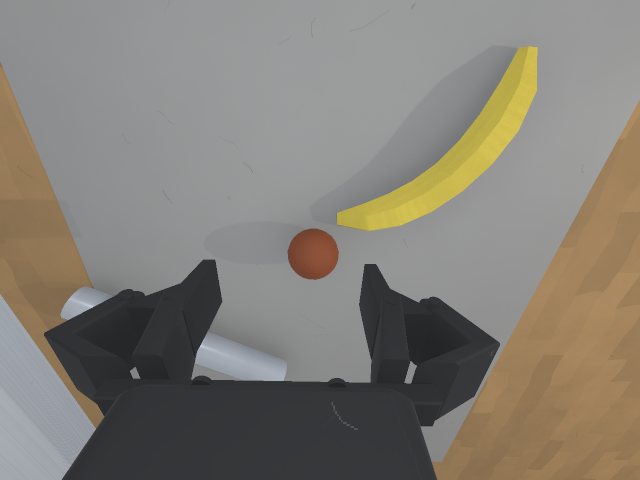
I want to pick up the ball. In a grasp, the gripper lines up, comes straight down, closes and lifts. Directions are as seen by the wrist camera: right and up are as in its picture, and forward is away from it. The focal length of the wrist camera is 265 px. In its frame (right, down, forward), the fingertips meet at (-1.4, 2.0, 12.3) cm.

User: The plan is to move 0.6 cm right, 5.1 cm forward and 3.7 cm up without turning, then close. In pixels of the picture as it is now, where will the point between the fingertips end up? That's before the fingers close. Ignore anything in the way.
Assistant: (308, 213)

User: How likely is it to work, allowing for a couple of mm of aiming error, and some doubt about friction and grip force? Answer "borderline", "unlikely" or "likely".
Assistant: unlikely

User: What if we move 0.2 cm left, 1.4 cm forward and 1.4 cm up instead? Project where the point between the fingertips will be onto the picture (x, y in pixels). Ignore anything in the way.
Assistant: (290, 251)

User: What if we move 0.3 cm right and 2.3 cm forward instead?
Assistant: (300, 276)

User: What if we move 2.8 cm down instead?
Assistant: (290, 343)

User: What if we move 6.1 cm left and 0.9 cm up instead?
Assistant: (159, 264)

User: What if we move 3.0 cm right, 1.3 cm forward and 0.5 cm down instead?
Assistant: (351, 288)

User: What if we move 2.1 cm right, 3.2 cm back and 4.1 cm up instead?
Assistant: (341, 181)

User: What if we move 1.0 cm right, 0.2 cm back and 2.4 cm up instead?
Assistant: (312, 232)

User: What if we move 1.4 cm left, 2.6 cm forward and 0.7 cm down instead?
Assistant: (270, 287)
